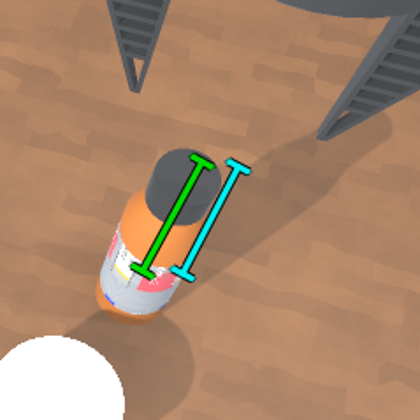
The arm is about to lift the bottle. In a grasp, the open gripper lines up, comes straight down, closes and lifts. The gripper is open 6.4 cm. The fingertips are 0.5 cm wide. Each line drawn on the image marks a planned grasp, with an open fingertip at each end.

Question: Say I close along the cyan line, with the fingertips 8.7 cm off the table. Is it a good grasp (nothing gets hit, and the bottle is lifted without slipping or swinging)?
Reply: No.
